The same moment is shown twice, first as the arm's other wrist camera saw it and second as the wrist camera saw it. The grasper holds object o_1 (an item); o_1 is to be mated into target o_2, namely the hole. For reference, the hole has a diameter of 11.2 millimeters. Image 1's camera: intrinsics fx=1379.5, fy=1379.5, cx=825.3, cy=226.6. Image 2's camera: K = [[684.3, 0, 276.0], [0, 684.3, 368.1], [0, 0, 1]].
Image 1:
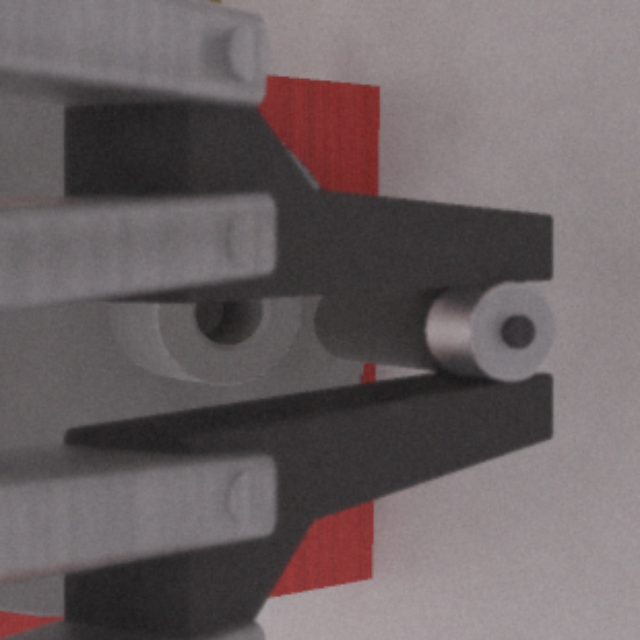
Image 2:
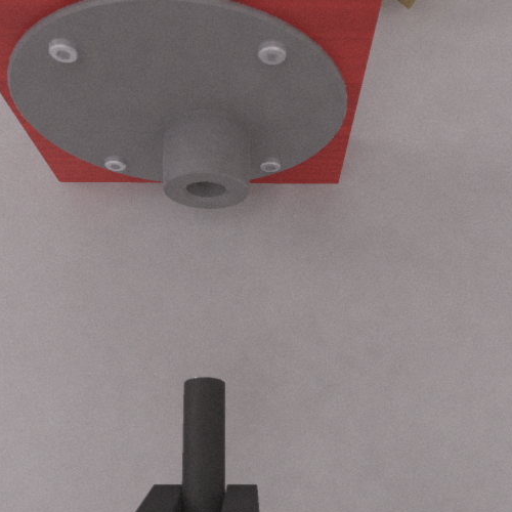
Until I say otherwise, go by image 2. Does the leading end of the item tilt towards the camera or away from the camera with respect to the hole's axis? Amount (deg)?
Away, 7 degrees

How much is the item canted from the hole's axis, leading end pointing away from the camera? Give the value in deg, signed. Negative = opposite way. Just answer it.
7

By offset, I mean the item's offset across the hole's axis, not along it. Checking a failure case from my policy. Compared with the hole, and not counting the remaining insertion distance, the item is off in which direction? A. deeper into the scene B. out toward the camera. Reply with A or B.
B

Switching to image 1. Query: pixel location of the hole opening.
[232, 311]

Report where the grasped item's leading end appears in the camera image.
[353, 320]

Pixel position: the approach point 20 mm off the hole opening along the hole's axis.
[291, 316]

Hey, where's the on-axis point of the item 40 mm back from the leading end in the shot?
[497, 330]

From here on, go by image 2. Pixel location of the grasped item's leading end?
[204, 382]

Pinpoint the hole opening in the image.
[206, 192]

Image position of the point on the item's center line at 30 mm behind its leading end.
[203, 501]

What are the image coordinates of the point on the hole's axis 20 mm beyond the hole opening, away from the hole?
[205, 259]

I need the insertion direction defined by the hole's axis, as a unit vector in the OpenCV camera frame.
[0.00, -0.98, 0.17]

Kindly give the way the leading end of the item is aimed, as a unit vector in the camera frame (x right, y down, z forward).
[-0.02, -0.95, 0.30]

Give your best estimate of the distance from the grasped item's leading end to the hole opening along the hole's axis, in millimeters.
55.7 mm

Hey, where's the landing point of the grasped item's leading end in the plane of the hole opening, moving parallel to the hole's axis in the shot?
[208, 176]

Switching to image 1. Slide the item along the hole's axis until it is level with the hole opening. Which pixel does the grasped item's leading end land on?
[171, 304]
